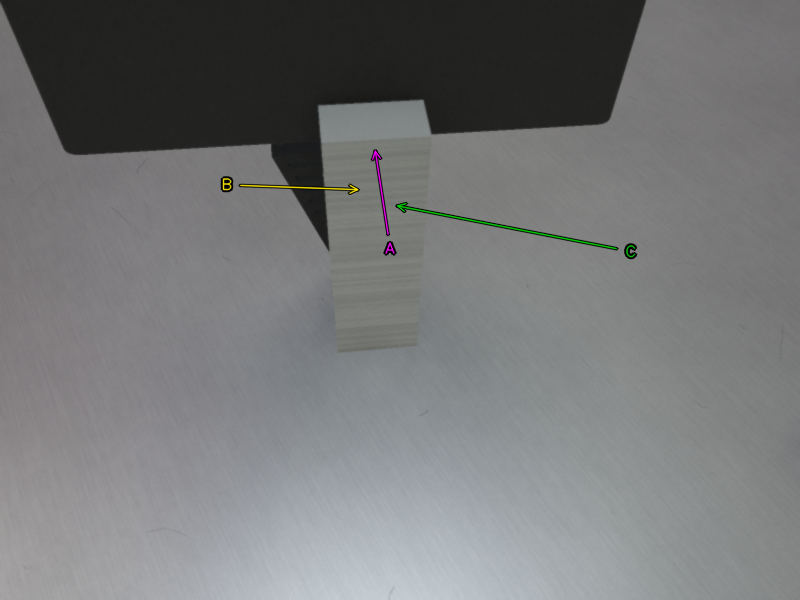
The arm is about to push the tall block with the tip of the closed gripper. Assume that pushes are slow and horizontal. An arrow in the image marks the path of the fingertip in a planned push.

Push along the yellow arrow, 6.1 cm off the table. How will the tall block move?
It starts to tip over.
